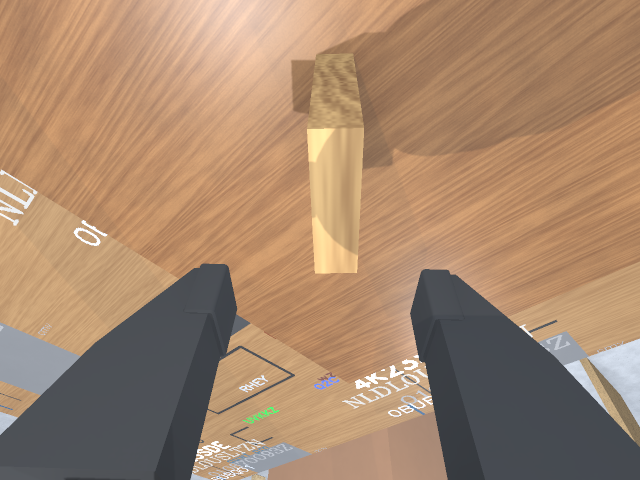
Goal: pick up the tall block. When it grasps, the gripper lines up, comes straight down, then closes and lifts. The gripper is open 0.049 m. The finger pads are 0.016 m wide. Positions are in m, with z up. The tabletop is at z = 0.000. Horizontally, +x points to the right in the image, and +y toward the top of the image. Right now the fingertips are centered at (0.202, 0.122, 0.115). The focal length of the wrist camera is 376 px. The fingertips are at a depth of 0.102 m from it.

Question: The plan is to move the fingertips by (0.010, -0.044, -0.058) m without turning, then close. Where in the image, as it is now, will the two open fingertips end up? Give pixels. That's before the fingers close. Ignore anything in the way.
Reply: (294, 258) and (400, 261)

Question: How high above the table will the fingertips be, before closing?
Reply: 0.057 m

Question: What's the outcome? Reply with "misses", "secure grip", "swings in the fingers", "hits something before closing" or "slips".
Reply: misses

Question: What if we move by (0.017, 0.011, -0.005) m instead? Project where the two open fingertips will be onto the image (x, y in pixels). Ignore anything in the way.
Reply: (296, 246) and (484, 251)

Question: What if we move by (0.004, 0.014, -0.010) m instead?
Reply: (247, 225) and (431, 229)

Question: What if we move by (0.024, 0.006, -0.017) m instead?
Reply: (322, 232) and (490, 236)

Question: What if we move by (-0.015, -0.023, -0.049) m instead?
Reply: (229, 235) and (349, 238)
